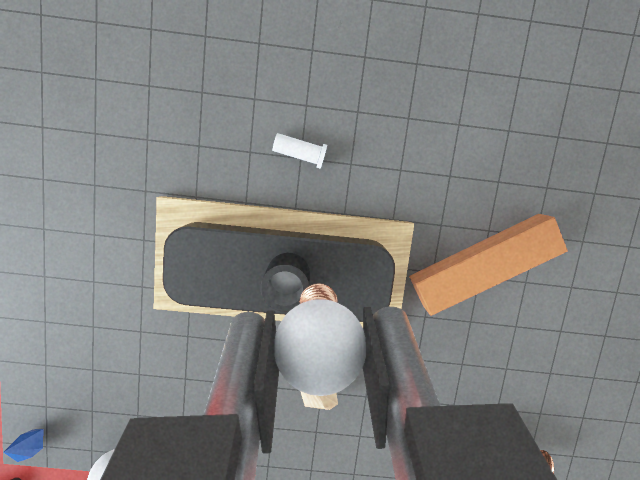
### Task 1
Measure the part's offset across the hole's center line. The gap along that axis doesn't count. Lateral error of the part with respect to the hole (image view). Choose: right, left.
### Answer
Right

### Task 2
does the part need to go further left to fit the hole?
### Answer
yes

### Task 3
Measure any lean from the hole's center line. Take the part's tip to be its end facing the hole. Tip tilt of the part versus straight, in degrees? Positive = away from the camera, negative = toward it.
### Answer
-7°
